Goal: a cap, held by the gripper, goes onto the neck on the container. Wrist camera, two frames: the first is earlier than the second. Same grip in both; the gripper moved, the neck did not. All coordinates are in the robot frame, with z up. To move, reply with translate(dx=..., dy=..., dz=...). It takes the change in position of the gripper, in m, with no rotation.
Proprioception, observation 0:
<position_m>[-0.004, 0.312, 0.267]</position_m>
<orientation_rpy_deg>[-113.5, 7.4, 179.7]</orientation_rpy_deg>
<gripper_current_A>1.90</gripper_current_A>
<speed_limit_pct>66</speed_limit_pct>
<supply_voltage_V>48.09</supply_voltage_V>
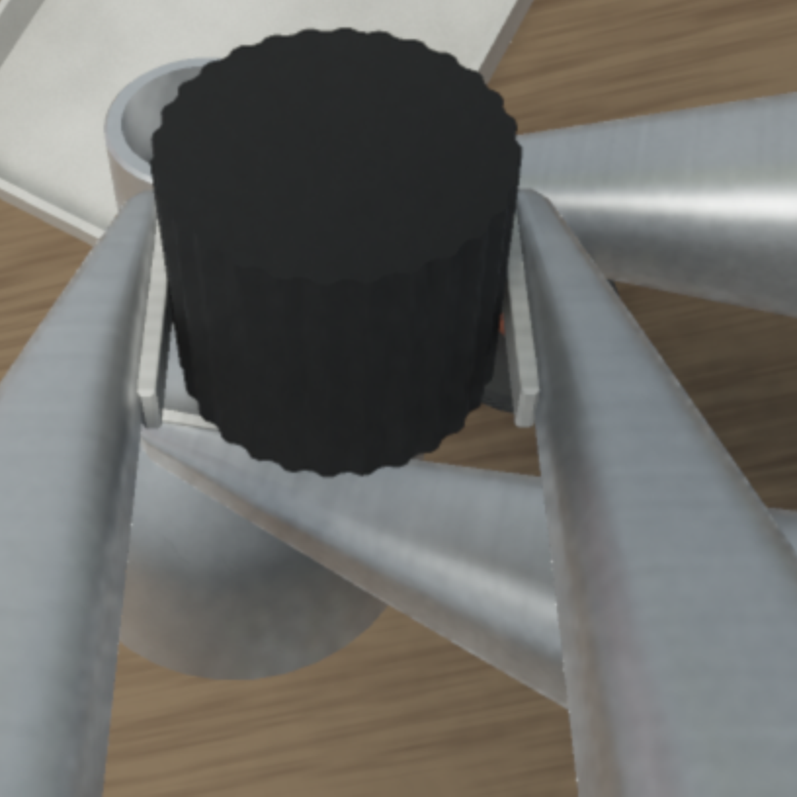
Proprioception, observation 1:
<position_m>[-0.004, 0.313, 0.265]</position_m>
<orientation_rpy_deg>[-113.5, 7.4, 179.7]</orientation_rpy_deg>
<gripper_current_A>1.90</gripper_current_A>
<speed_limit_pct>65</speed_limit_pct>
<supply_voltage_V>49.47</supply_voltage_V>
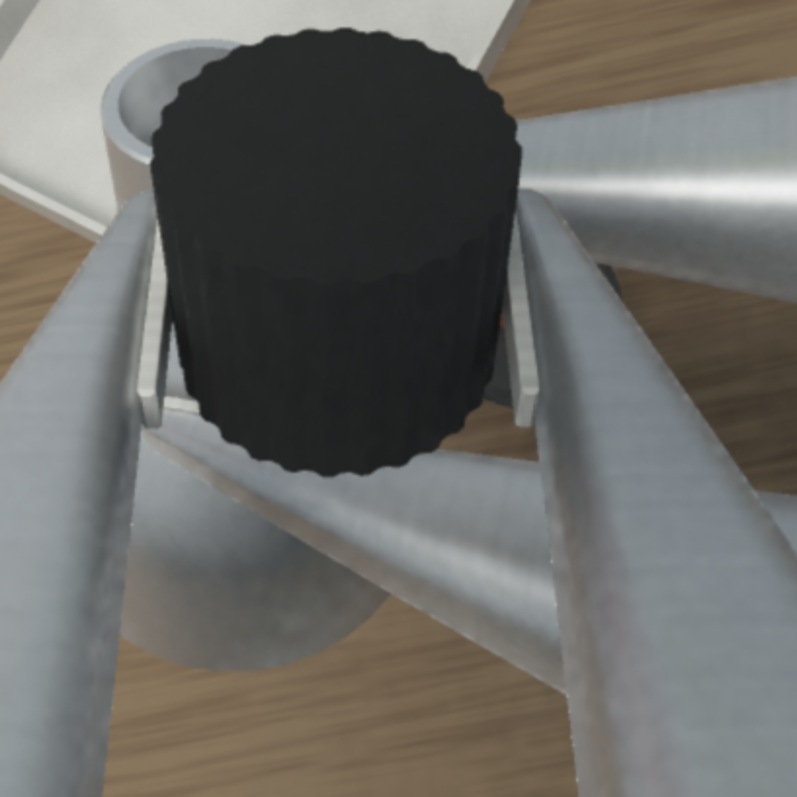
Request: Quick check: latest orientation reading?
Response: [-113.5, 7.4, 179.7]
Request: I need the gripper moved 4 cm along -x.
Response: translate(dx=-0.040, dy=0.000, dz=0.000)
